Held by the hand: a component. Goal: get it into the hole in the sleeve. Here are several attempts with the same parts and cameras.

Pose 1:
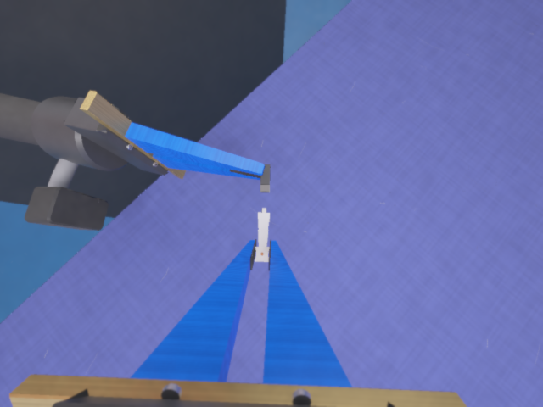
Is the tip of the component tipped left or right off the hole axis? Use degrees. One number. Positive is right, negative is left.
0

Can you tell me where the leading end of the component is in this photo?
[264, 208]

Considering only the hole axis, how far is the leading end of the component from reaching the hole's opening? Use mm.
13.7 mm

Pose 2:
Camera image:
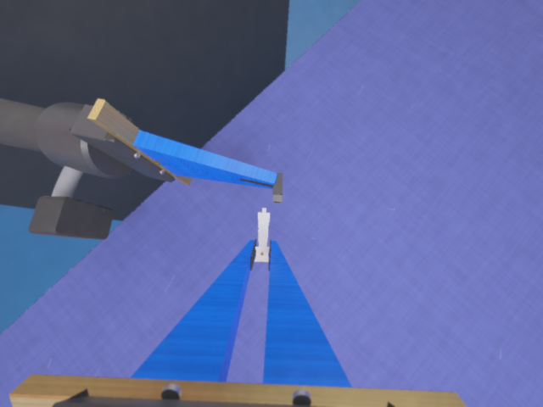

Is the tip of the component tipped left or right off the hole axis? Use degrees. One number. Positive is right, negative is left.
0

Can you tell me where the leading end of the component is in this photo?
[264, 208]

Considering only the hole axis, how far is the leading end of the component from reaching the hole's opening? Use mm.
4.4 mm

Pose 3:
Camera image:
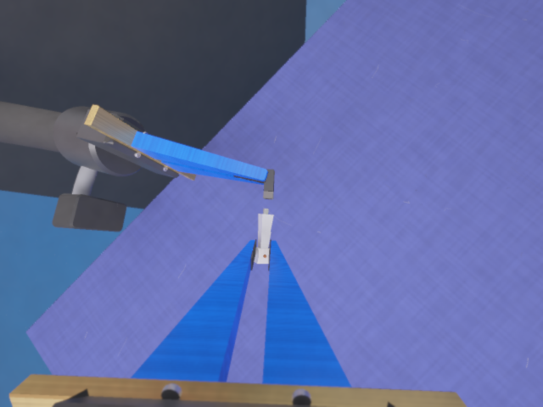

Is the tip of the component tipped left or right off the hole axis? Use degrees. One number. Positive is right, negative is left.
+2

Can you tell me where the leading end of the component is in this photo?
[266, 208]

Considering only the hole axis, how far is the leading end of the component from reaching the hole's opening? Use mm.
7.9 mm

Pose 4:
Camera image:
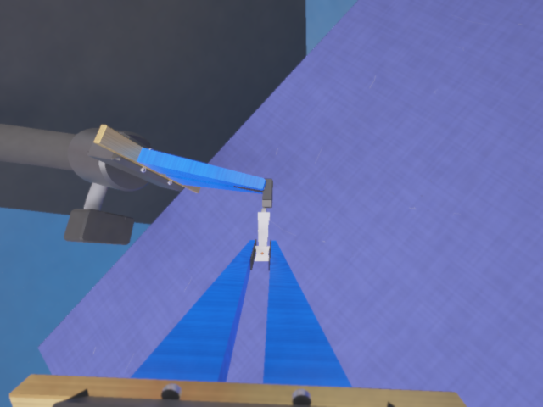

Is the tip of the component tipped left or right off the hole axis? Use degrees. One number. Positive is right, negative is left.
0

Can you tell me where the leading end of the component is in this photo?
[264, 208]

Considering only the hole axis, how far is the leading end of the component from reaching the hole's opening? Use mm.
0.2 mm

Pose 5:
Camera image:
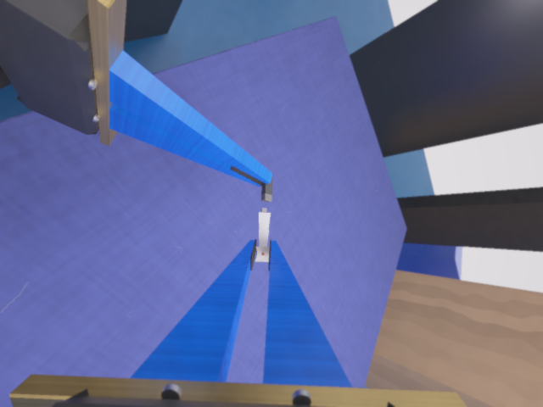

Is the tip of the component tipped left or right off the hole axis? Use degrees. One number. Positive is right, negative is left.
-1

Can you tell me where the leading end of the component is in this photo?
[264, 208]

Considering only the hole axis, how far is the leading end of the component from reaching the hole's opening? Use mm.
6.1 mm

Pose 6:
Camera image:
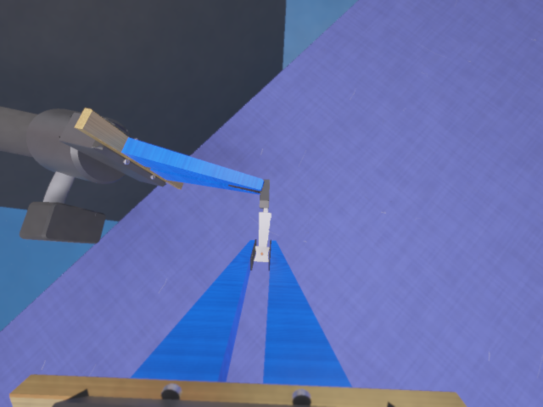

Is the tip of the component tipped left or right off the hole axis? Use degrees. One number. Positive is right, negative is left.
+2

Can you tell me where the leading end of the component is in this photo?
[265, 208]

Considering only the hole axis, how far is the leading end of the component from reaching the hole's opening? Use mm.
0.2 mm

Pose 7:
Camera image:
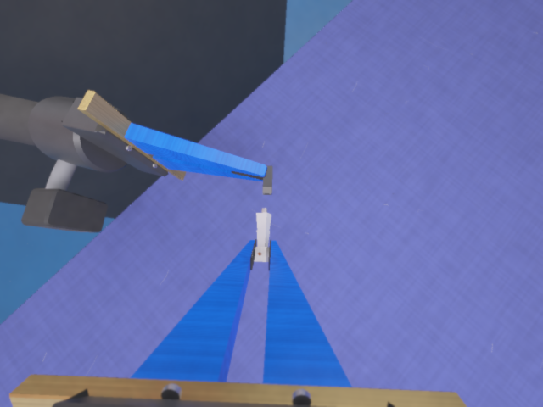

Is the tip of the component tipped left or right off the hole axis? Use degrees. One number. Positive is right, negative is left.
0

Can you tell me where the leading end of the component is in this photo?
[264, 208]

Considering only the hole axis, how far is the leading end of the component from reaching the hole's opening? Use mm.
11.0 mm

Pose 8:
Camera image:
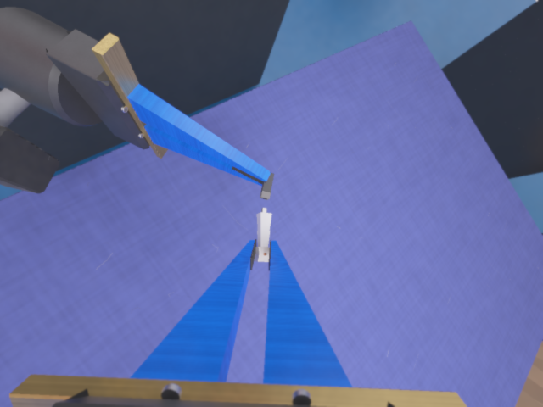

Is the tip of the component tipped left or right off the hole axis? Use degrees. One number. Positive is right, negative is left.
-9

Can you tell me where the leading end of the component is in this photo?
[264, 208]

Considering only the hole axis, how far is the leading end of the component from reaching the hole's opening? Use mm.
9.4 mm
